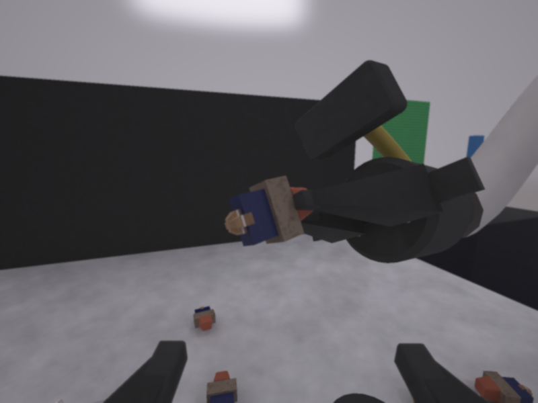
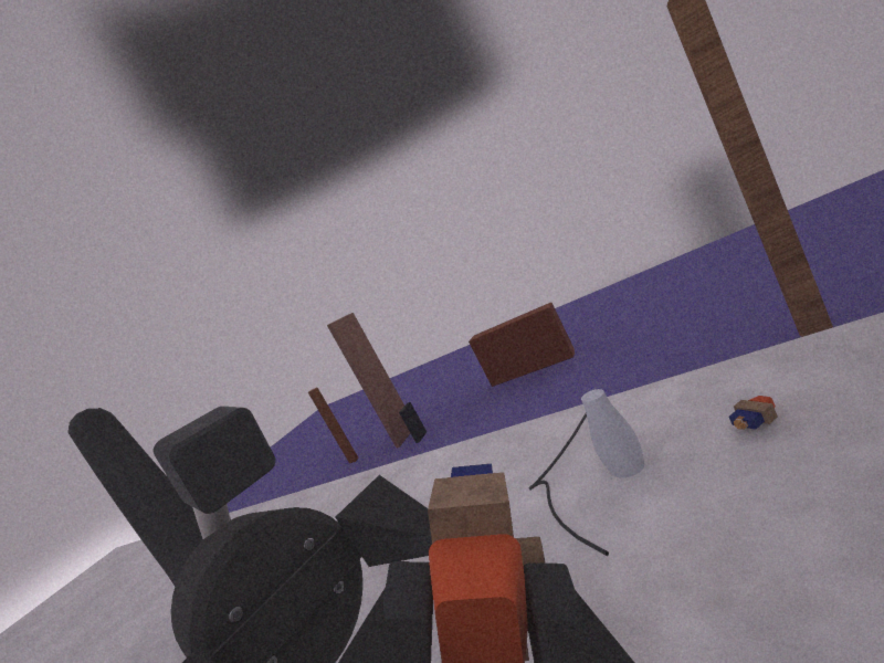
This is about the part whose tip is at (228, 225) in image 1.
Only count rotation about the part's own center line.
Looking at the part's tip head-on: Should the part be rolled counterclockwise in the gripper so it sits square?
Yes

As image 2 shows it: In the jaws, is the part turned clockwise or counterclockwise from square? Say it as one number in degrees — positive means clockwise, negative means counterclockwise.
-7.8
